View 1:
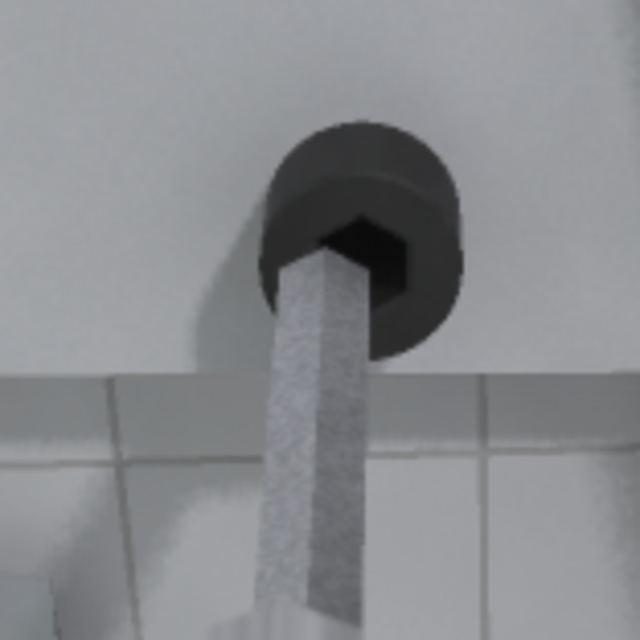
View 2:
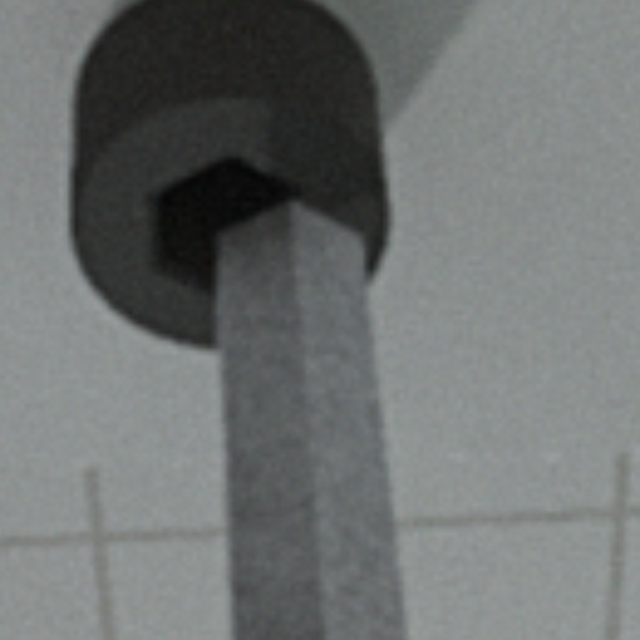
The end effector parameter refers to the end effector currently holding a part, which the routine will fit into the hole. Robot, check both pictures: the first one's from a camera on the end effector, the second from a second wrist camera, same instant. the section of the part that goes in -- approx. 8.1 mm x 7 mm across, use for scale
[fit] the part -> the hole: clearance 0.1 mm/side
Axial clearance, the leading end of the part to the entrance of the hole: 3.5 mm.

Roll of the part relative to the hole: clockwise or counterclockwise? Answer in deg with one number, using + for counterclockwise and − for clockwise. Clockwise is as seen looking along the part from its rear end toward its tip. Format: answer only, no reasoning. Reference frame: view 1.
-2
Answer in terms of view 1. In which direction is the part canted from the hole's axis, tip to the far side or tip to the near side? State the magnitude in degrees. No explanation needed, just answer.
5° to the near side
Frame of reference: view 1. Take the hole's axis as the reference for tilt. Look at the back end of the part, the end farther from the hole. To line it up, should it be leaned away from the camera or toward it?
Toward it
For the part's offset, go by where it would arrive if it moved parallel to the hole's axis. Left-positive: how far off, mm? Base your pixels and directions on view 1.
2.8 mm
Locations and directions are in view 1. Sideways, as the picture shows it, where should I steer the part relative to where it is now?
Further right
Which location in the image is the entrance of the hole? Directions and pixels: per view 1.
(361,270)
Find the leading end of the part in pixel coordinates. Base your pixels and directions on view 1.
(324,290)
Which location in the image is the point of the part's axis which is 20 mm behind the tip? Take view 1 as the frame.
(317,431)
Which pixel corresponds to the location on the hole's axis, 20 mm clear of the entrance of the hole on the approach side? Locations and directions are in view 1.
(357,384)
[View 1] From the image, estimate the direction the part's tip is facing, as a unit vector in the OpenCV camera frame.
[0.01, -0.66, 0.75]
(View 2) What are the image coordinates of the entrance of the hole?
(230,229)
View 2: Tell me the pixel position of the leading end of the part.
(288,266)
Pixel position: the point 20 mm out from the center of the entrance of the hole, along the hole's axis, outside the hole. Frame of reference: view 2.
(240,491)
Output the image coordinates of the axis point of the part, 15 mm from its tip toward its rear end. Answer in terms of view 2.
(301,440)
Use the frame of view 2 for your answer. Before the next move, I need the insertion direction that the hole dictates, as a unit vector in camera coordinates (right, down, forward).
[-0.06, -0.68, 0.73]
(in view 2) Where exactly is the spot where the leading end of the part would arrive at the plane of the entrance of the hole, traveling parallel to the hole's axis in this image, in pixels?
(286,225)
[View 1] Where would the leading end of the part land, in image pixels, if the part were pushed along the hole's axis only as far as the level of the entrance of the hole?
(326,272)
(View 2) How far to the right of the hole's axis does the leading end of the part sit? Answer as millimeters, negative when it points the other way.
2.8
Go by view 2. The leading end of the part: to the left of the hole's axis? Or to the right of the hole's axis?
Right
